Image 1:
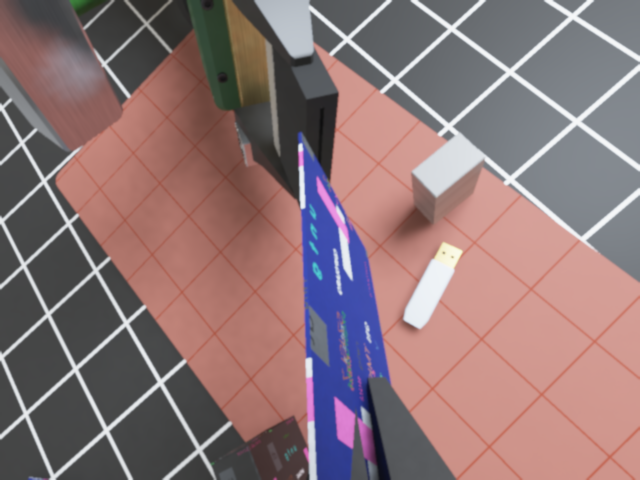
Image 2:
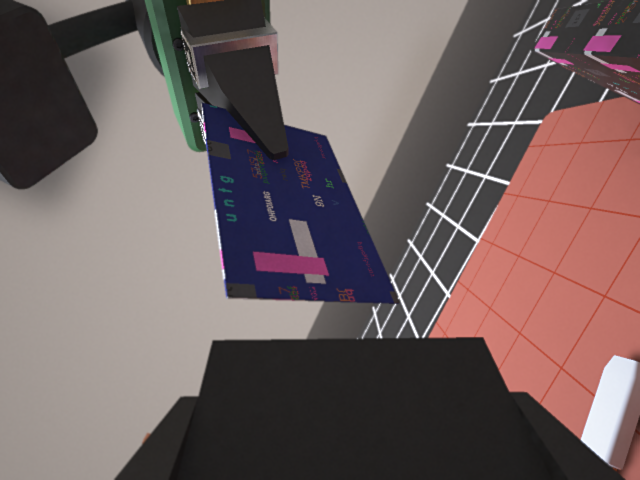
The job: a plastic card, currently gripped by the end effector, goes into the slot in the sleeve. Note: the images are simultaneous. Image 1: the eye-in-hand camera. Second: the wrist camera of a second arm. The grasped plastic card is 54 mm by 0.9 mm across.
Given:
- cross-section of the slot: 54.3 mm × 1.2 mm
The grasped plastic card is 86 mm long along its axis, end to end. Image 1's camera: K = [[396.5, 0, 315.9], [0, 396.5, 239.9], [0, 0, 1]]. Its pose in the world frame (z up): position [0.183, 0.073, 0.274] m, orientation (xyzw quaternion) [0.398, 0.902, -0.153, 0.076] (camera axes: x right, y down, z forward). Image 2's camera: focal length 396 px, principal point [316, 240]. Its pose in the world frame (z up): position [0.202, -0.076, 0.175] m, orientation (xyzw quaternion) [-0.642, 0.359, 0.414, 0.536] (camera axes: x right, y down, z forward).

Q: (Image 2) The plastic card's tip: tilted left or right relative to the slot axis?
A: Right

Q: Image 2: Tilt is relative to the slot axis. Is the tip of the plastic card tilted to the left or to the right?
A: The tip is tilted to the right.

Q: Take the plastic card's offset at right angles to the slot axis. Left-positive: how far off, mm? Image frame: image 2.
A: 5 mm

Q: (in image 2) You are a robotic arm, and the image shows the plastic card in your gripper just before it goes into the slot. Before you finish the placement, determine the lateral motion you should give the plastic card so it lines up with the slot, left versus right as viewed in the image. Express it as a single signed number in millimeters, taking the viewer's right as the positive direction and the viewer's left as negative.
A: +5 mm

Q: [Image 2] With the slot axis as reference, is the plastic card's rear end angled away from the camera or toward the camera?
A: Toward

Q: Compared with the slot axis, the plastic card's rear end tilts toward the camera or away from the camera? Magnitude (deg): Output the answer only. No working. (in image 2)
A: Toward, 18°

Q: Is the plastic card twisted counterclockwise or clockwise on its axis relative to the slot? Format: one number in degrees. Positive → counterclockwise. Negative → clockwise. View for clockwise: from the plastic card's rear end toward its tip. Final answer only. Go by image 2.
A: 23

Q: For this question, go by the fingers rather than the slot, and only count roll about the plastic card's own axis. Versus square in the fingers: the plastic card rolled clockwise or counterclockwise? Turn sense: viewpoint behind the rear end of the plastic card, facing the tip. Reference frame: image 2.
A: Counterclockwise
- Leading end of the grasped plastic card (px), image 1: [337, 200]
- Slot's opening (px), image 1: [318, 169]
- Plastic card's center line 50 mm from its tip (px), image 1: [356, 347]
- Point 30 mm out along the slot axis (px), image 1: [351, 241]
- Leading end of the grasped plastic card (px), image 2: [323, 301]
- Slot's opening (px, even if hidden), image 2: [347, 352]
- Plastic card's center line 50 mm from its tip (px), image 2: [286, 180]
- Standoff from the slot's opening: 18 mm
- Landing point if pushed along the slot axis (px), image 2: [325, 352]
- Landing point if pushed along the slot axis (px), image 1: [319, 159]

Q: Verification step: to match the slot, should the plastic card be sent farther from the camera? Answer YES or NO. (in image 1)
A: YES

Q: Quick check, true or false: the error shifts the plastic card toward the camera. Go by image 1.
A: True

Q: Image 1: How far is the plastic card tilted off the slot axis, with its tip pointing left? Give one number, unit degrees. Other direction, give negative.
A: -11

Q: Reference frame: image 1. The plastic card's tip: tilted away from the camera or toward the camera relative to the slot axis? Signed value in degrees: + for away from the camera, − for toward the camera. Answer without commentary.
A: 18

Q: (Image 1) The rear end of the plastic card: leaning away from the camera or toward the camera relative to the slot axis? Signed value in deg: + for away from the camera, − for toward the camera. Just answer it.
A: -18
